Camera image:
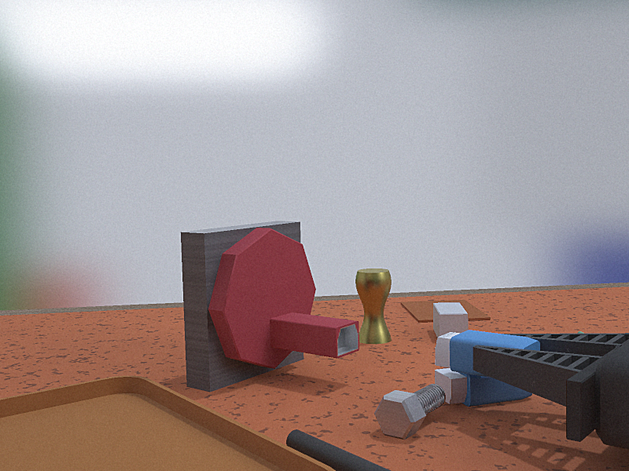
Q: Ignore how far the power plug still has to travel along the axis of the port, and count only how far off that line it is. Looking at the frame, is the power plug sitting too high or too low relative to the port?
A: Too high

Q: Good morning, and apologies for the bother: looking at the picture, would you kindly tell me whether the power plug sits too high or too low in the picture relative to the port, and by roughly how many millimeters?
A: Too high, by 3.0 mm

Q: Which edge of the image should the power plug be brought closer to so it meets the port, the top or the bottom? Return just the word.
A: bottom
